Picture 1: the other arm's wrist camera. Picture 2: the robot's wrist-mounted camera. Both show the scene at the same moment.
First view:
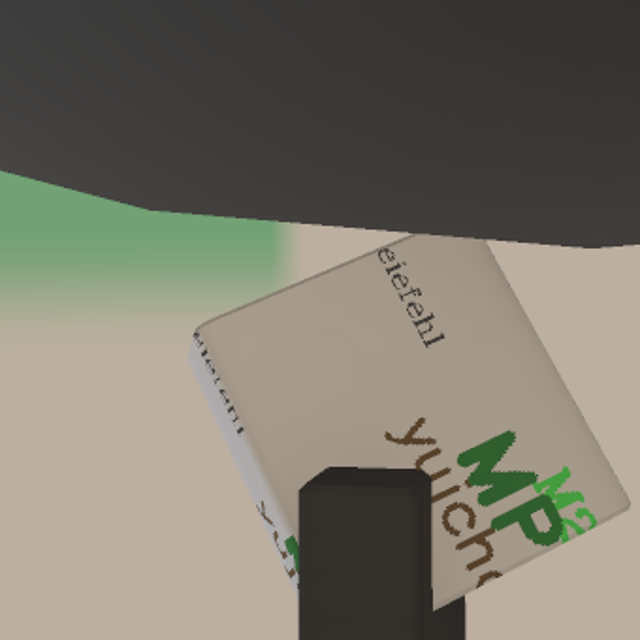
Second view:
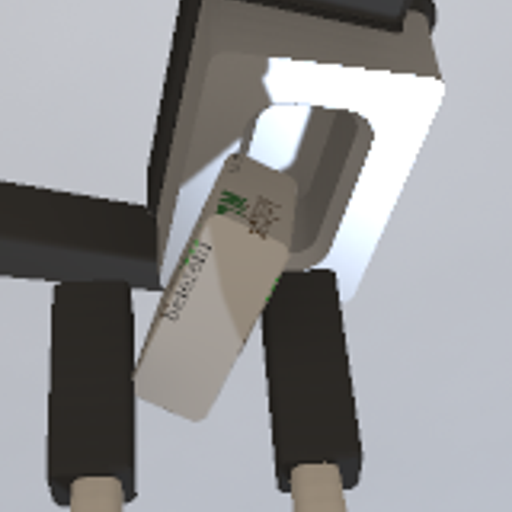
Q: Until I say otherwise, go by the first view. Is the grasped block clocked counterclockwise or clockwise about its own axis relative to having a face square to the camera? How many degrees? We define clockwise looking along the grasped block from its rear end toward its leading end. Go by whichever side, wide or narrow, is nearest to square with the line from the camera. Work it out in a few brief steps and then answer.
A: Across its leading end, its midline runs from [188, 344] to [458, 229]
Square to the camera, that would run from [191, 353] to [464, 215]
So it's rolled about 17° clockwise
Answer: clockwise, 17°
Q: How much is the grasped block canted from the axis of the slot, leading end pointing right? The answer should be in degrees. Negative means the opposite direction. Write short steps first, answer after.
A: Leading end at [327, 284]
20 mm back along its center line: [441, 509]
If it were straight, that would be at [328, 531]
The difference has a component of 110.7 px right
At about 12.62 px/mm, that's 110.7 / 12.62 = 8.8 mm
Its rear end leans asin(8.8 / 20) = 26° that way, so its leading end points left
Answer: -26
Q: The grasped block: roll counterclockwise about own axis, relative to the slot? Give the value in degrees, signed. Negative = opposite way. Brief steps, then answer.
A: Across its leading end, its midline runs from [188, 344] to [458, 229]
Matched to the slot, that would run from [189, 352] to [463, 218]
So it's rolled about 13° clockwise
Answer: -13
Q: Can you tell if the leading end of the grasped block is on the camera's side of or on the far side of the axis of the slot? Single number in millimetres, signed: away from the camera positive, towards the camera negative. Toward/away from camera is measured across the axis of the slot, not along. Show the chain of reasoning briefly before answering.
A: The first view: leading end at [327, 284], slot at [325, 161]
The second view: leading end at [226, 246], slot at [289, 194]
Let g be the gap along the axis, d the offset away from the first view's camera, and s the offset to the right in the first view
s ≈ 0.2 mm
In the first view it looks 10.1 mm out along the axis: 1.0 g + 0.1 d = 10.1
In the second view it looks -9.3 mm across the axis (right is positive): 0.95 d + 0.31 s = -9.3
Solving: g = 11.1 mm, d = -9.9 mm
Answer: -9.9
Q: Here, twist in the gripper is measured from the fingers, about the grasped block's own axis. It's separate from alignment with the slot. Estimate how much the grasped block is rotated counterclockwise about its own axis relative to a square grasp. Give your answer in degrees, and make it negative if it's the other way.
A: -27
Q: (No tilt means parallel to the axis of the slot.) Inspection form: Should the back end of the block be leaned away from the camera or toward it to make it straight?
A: The back end should be leaned 14° away from the camera.
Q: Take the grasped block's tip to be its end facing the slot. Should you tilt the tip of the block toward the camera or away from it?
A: toward
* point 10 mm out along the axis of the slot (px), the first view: [325, 272]
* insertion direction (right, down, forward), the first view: [0.00, -1.00, 0.06]
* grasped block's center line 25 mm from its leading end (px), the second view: [207, 320]
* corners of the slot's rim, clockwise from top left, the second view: [264, 111], [366, 123], [311, 264], [222, 256]
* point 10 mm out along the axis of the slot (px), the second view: [296, 246]
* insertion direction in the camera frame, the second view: [-0.07, -0.82, 0.57]
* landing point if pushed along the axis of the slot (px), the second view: [222, 186]
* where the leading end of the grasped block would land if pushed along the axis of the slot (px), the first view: [327, 150]
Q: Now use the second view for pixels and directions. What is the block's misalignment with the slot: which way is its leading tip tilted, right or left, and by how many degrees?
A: Right, 6 degrees
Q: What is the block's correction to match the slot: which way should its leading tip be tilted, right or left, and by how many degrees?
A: Left, 6 degrees
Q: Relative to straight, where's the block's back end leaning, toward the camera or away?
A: It's leaning toward the camera.
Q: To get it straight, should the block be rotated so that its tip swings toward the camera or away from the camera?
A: Toward the camera
